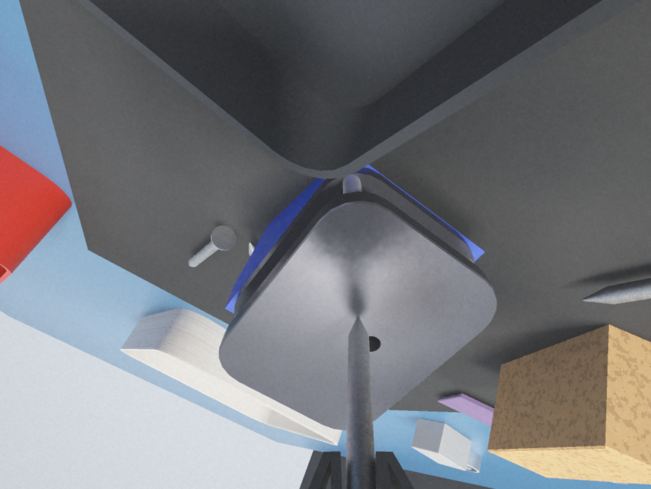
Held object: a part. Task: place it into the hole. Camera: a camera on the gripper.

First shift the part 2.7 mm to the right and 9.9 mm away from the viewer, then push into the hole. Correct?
Not yet. Tilt the part's back end 2.1° to the right, pivoting on its tip. Then make that move, and guide it straight in.
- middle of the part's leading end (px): (358, 317)
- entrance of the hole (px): (370, 344)
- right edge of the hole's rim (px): (380, 343)
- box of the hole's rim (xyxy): [360, 336, 380, 351]
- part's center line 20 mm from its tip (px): (359, 373)
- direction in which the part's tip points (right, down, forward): [0.06, -0.47, 0.88]

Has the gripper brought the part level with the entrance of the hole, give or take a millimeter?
yes
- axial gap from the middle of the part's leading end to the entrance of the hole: 0.4 mm
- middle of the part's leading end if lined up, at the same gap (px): (370, 345)
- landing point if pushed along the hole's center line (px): (358, 317)
